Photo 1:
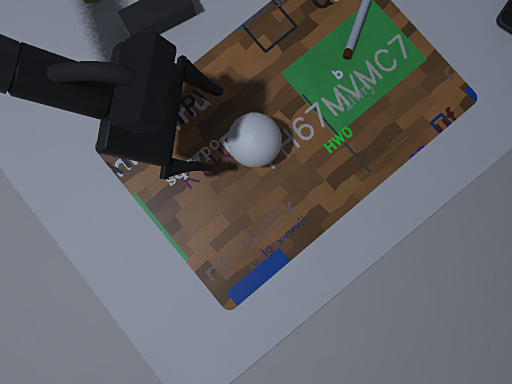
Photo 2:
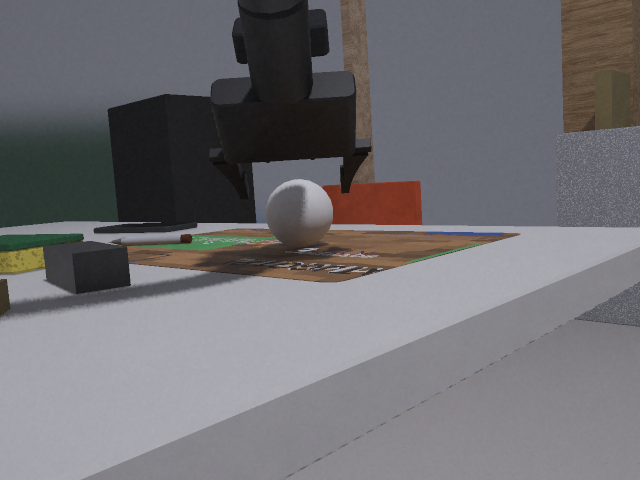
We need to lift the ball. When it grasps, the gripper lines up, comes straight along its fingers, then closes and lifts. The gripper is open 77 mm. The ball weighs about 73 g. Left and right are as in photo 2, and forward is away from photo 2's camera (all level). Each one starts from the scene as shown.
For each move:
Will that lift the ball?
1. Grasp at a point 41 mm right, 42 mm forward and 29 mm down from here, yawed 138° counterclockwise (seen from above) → No
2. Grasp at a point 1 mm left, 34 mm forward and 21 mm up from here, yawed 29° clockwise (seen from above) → No
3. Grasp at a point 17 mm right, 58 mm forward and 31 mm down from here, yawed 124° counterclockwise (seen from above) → No
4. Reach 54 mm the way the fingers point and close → Yes
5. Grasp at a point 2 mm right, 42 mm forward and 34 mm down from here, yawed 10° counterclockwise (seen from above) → Yes
